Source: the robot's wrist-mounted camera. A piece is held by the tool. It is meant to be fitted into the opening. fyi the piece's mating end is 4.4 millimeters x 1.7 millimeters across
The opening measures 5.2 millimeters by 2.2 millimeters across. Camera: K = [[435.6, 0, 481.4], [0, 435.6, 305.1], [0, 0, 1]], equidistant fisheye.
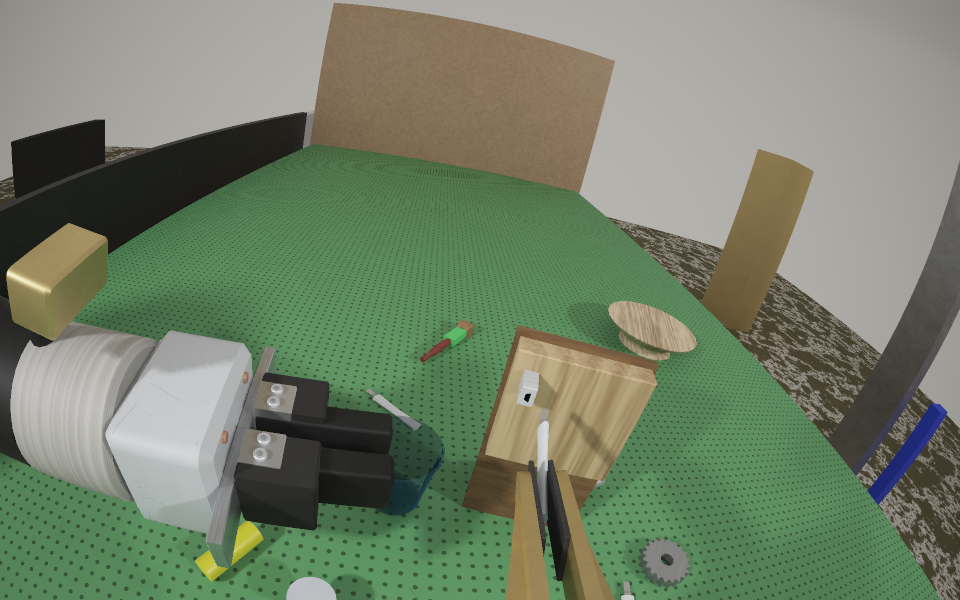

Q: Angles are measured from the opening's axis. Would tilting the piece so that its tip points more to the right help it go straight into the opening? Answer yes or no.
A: yes
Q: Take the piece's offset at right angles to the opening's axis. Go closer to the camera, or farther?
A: Closer.
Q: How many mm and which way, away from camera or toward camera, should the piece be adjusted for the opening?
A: 1.5 mm toward the camera.
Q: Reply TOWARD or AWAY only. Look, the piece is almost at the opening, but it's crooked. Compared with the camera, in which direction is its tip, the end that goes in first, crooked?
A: TOWARD
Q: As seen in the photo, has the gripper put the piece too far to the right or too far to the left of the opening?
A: It has put it too far to the right.
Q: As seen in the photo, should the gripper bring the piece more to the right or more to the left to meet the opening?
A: It should bring it more to the left.
